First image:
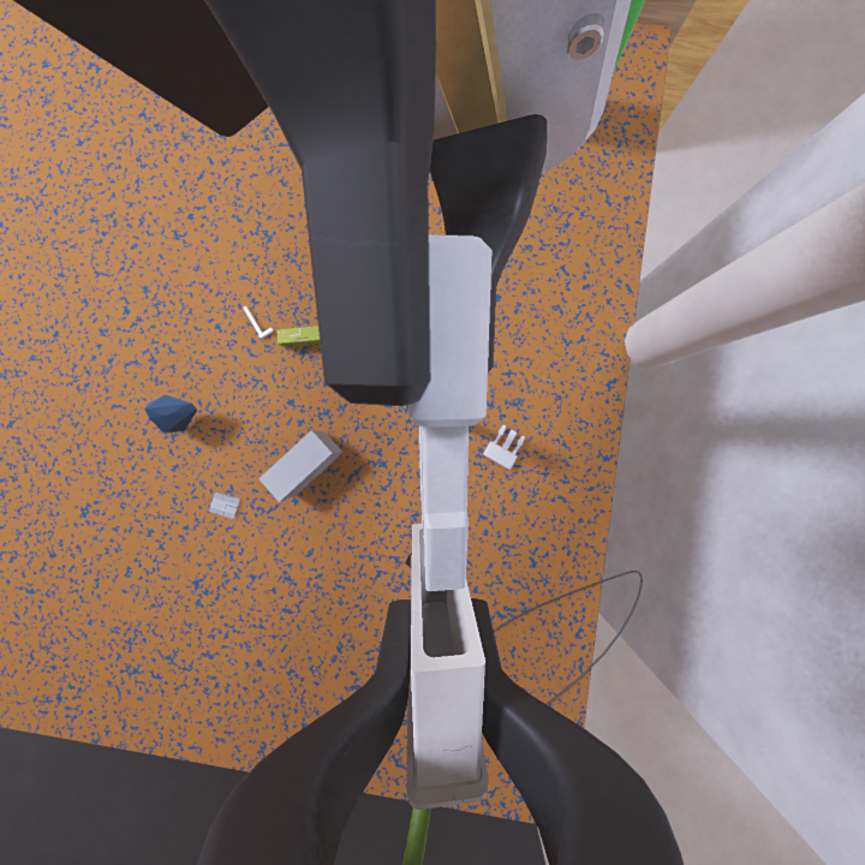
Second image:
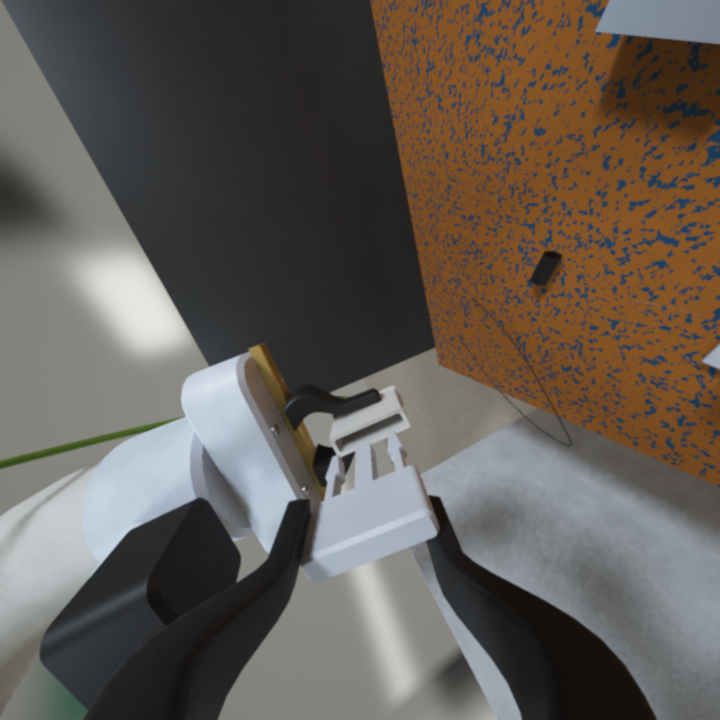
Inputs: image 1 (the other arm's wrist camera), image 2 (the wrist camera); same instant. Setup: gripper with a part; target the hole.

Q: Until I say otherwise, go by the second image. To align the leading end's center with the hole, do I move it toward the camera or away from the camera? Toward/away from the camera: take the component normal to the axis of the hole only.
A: Toward
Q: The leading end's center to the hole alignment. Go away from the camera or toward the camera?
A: Toward
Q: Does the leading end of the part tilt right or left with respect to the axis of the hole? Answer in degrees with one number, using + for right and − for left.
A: 0.0
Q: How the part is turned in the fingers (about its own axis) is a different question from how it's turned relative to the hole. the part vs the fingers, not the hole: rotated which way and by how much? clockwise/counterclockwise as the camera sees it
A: counterclockwise, 23.9°
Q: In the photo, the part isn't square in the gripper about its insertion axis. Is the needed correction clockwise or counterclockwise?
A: Clockwise
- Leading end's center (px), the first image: x=437, y=530
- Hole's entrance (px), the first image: x=438, y=574
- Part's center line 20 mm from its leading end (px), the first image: x=436, y=425
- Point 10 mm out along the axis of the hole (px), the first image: x=437, y=530
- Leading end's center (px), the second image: x=365, y=449
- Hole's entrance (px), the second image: x=369, y=433
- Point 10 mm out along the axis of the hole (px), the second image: x=370, y=445
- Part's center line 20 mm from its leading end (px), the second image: x=366, y=484
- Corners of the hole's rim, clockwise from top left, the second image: x=333, y=440, x=399, y=412, x=405, y=425, x=340, y=453
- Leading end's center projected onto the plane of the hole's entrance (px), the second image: x=365, y=434
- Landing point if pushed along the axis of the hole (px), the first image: x=438, y=582
